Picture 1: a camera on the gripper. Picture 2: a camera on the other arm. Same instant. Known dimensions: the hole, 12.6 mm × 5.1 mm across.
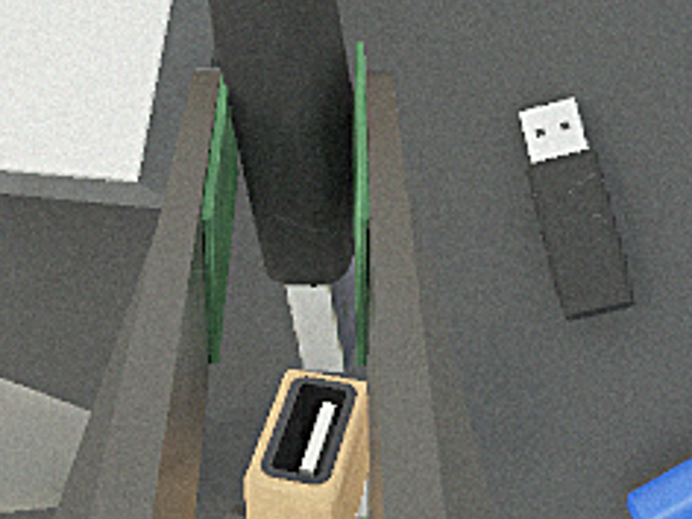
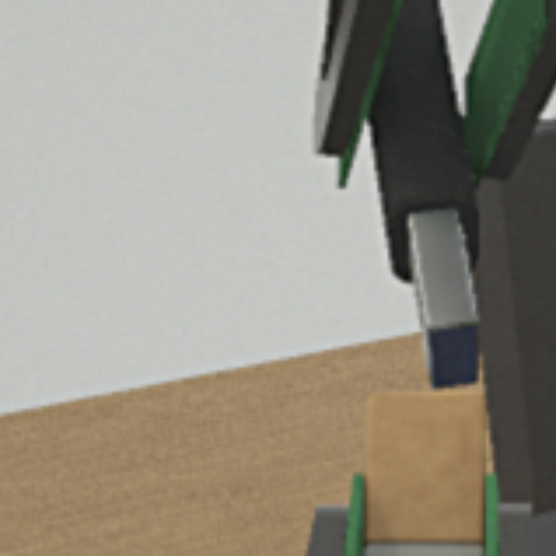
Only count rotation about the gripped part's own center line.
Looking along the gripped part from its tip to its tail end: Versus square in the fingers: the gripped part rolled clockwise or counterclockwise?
Counterclockwise
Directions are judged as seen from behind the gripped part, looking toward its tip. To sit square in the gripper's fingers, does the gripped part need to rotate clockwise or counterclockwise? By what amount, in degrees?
Counterclockwise, 14°
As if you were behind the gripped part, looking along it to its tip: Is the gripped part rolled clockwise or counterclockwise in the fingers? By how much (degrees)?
Clockwise, 14°
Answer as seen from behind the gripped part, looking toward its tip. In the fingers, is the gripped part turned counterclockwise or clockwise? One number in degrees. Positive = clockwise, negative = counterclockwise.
14
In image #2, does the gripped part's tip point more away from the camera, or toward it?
Toward
